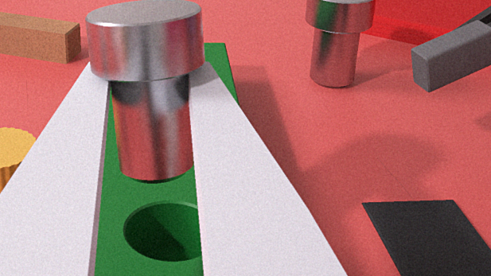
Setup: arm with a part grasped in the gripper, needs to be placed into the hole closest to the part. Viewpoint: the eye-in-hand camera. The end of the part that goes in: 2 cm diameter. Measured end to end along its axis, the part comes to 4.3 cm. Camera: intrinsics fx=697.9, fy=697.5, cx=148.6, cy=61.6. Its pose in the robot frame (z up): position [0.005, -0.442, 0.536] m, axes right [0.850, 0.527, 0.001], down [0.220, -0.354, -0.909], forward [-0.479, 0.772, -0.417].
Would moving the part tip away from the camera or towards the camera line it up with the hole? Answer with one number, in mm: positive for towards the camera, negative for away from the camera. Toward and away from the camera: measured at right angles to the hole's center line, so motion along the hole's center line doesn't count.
0

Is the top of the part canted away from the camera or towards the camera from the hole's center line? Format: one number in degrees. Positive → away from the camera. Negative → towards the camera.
9

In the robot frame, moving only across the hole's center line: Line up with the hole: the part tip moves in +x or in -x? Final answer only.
+x

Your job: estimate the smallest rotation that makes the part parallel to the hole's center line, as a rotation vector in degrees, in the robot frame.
[5, 9, 0]

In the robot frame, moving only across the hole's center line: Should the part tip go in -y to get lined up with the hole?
no

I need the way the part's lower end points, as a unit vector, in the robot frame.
[0.15, -0.08, -0.98]

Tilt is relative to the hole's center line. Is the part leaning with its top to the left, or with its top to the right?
Top to the left

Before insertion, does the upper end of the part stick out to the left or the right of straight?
left

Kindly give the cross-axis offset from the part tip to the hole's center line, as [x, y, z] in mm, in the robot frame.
[3.6, 1.8, 0.0]

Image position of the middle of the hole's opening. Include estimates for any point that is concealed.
(171, 229)

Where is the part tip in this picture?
(157, 170)

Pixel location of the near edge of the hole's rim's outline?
(171, 260)

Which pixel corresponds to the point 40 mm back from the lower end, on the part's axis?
(144, 24)

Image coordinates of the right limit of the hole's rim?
(217, 229)

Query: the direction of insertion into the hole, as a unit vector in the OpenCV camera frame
[0.00, 0.91, 0.42]

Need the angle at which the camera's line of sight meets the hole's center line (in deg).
52°

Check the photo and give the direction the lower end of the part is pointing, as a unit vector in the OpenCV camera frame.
[0.08, 0.96, 0.27]

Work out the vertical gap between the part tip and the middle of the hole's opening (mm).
19 mm

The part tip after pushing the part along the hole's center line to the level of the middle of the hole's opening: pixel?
(156, 228)
